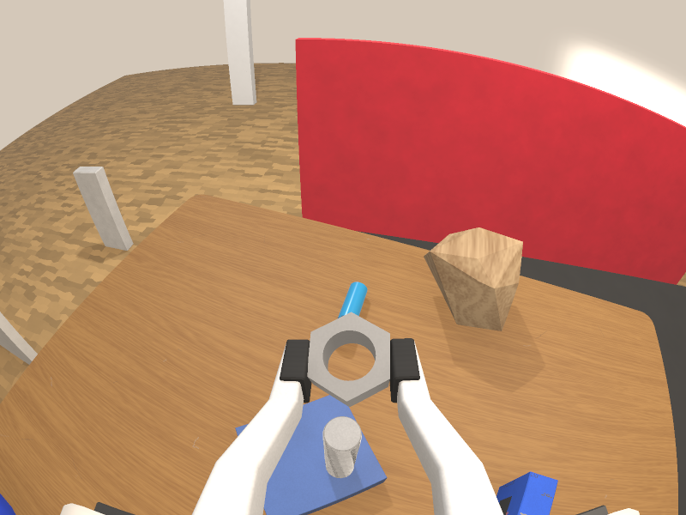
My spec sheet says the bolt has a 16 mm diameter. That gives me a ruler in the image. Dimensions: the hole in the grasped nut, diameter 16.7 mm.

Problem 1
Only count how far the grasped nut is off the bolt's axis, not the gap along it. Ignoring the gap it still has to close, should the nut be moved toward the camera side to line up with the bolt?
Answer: Yes
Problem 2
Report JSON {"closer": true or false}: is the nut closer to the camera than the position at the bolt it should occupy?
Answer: {"closer": false}
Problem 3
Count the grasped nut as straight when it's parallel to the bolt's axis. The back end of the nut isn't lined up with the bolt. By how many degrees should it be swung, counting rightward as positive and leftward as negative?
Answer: +5°
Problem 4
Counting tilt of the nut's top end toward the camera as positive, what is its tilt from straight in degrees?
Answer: 15°
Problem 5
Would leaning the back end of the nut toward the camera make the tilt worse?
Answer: Yes
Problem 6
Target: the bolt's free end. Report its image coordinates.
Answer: [342, 433]
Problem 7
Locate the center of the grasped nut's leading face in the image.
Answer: [351, 365]
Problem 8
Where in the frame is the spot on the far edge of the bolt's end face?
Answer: [344, 417]
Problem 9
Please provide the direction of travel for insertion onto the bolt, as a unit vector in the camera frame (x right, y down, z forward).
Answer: [-0.03, 0.73, 0.68]
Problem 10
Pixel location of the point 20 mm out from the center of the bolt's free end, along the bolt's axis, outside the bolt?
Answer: [344, 416]
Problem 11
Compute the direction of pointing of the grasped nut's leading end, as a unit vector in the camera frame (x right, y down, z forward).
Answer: [0.08, 0.53, 0.84]
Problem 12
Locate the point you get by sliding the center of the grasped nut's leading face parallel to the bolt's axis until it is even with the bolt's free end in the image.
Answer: [348, 399]
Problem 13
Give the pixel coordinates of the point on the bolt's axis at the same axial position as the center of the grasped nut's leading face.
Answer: [344, 405]
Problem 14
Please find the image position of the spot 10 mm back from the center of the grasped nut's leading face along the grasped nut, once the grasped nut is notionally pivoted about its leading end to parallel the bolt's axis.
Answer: [353, 350]
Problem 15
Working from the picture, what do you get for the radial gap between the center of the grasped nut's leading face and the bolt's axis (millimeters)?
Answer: 15.4
